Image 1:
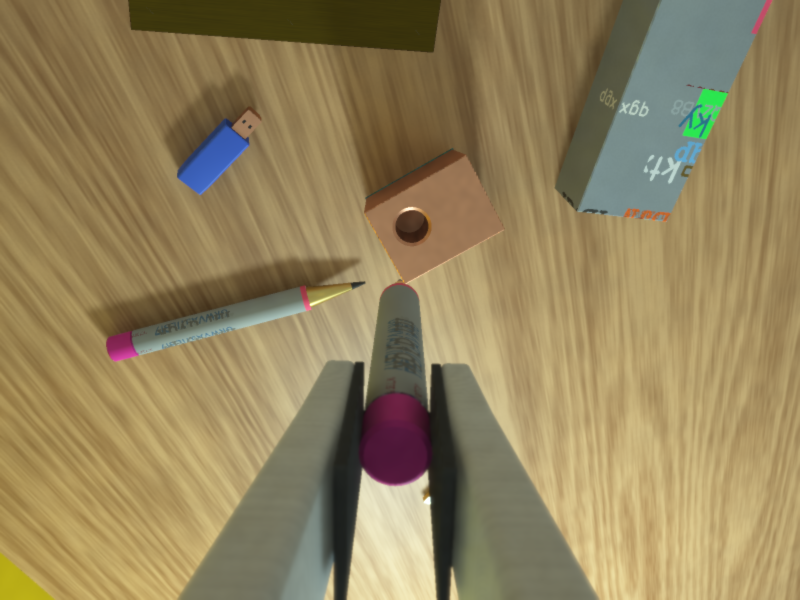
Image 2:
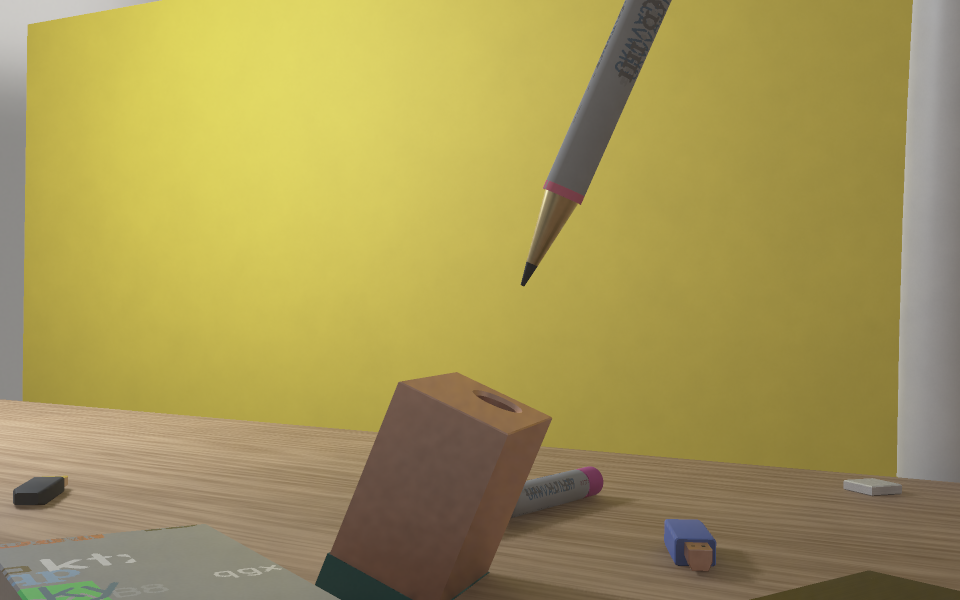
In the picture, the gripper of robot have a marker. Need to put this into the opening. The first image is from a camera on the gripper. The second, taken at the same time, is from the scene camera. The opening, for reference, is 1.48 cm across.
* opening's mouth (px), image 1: [412, 226]
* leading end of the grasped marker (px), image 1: [399, 280]
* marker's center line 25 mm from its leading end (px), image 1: [399, 296]
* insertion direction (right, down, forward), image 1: [-0.03, -0.26, 0.96]
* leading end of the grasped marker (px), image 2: [522, 285]
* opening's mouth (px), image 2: [497, 401]
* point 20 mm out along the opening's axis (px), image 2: [520, 344]
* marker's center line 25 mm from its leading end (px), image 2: [552, 217]
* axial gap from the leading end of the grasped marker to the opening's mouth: 36.4 mm
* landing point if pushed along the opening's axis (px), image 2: [481, 384]
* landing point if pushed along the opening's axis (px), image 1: [397, 261]
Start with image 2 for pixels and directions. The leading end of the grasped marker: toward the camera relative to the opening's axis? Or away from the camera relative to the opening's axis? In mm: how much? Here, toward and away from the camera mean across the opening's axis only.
15.5 mm away
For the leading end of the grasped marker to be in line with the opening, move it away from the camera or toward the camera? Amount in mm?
15.5 mm toward
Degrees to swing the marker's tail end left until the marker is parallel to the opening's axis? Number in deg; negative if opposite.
2
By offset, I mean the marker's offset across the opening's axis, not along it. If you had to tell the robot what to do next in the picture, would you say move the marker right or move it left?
I'd say move it right.
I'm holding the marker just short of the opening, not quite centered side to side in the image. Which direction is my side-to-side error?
Leftward.
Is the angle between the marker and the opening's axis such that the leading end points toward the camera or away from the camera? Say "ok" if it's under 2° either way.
ok
